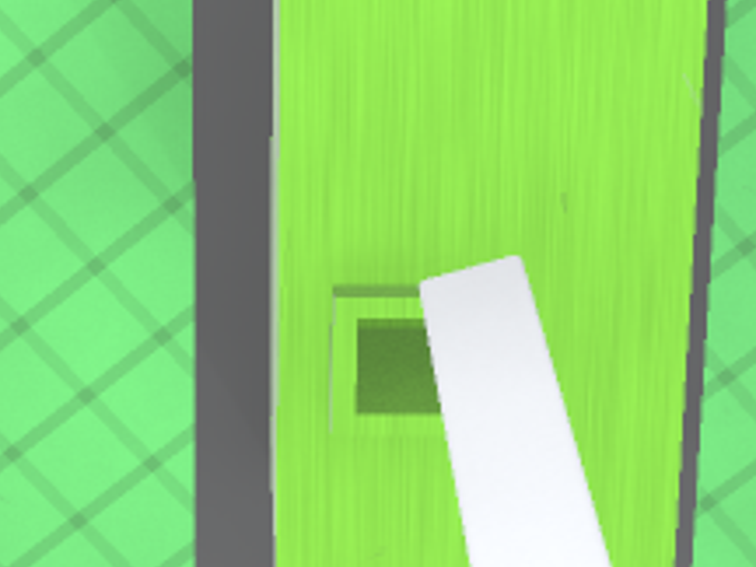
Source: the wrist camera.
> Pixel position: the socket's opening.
[408, 366]
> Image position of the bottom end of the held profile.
[482, 314]
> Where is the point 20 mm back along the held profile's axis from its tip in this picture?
[506, 415]
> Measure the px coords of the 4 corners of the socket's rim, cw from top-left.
[357, 319], [462, 319], [459, 414], [355, 414]
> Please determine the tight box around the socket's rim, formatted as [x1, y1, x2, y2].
[355, 319, 462, 414]
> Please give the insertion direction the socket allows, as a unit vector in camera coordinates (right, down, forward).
[0.00, -0.28, 0.96]
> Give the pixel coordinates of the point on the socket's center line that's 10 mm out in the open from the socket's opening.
[416, 414]
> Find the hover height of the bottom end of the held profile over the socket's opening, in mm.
9 mm
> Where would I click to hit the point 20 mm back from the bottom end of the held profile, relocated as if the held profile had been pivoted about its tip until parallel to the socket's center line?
[506, 415]
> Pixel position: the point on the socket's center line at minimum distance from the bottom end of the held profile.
[415, 410]
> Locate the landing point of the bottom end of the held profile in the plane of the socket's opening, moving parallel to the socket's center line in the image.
[472, 273]
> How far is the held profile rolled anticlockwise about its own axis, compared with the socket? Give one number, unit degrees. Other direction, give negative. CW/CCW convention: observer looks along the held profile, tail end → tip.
16.8
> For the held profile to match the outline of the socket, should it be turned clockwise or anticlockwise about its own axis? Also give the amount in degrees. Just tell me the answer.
clockwise, 16.8°
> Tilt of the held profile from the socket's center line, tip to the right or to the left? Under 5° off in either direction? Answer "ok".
ok
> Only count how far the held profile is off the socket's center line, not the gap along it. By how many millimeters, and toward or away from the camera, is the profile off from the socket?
9 mm toward the camera.
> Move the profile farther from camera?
Yes
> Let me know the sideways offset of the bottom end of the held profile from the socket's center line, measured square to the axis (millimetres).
12 mm
